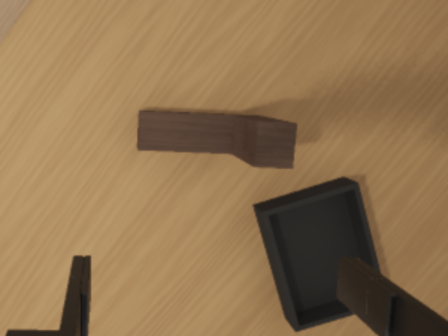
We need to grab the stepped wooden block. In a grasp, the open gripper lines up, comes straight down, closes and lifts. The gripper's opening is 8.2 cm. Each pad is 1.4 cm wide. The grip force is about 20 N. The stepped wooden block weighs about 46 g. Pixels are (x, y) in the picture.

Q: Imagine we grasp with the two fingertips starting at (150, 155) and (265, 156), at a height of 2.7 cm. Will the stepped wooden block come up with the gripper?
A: No
